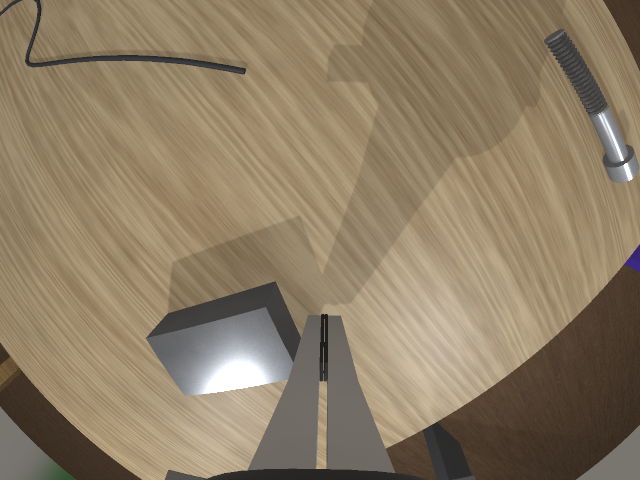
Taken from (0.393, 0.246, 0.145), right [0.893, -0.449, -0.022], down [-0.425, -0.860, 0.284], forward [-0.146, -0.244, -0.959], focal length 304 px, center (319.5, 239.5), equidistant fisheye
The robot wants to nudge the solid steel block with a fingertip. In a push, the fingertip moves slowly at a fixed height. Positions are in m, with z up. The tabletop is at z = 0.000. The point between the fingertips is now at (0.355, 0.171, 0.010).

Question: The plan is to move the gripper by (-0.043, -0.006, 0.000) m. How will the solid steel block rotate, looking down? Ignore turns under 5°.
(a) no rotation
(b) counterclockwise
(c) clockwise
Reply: c
